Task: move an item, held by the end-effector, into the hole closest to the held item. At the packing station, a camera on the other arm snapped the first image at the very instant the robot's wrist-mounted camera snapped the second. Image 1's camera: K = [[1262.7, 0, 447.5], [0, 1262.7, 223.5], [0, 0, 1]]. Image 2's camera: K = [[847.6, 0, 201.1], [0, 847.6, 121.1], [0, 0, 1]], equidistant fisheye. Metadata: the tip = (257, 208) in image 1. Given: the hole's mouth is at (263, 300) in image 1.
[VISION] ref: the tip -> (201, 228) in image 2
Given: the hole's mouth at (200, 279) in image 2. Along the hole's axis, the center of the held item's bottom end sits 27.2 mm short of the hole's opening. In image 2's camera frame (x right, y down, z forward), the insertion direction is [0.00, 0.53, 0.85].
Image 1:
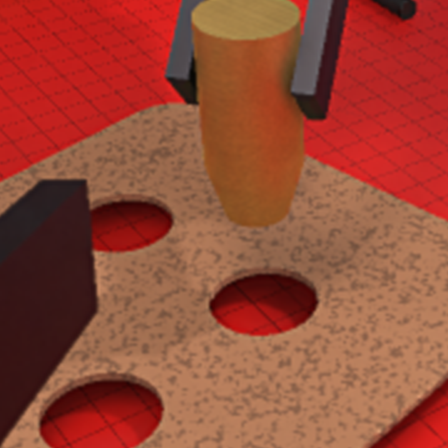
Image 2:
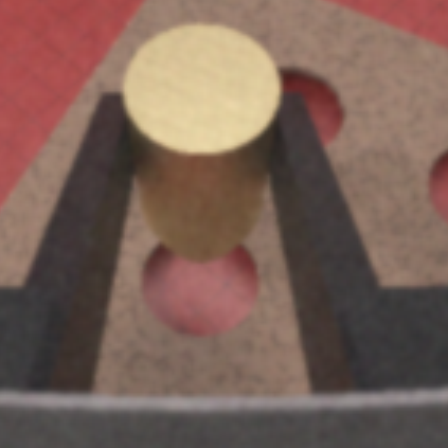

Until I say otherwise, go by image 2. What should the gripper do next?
It's lined up and straight, so guide it straight in.
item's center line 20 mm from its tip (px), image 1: (253, 134)
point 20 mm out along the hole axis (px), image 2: (200, 244)
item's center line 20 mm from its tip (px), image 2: (201, 180)
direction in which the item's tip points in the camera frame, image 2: [0.00, 0.53, 0.85]
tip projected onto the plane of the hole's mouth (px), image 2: (201, 278)
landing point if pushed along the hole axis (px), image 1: (262, 300)
